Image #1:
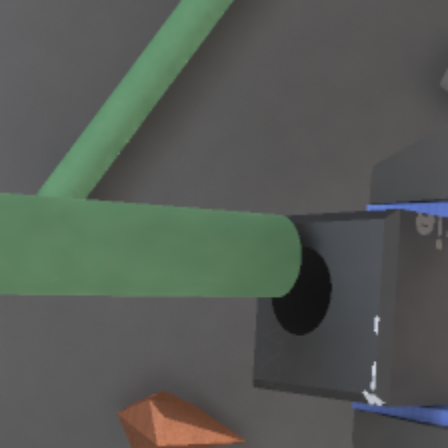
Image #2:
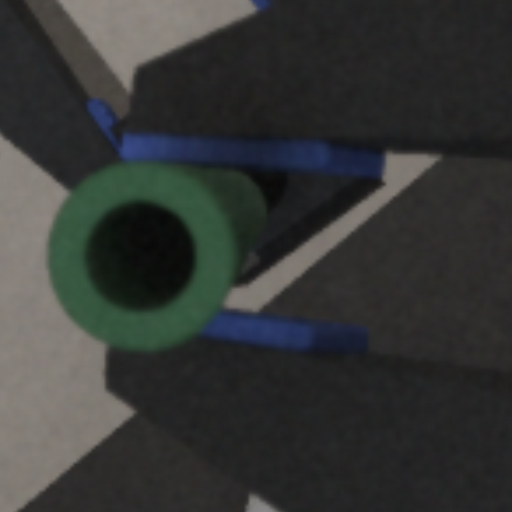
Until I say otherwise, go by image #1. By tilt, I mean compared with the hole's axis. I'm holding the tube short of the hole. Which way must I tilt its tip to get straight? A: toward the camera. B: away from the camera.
B

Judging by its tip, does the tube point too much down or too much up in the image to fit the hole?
up

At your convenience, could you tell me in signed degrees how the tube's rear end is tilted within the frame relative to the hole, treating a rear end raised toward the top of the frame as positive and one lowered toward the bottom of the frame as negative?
-3°

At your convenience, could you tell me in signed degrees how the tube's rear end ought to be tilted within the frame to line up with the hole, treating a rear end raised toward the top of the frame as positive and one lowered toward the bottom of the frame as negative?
+3°

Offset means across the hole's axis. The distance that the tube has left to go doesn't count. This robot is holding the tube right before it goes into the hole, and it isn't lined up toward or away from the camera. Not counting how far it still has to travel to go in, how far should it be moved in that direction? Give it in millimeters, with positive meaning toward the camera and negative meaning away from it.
+3.5 mm

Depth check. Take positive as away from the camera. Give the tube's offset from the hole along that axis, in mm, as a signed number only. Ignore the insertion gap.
+3.5

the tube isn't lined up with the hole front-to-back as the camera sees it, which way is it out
back, away from the camera

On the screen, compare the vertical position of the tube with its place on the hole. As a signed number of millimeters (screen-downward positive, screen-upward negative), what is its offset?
-5.2 mm

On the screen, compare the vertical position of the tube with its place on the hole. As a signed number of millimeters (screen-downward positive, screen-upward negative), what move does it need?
+5.2 mm

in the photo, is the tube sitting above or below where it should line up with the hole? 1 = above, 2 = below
1
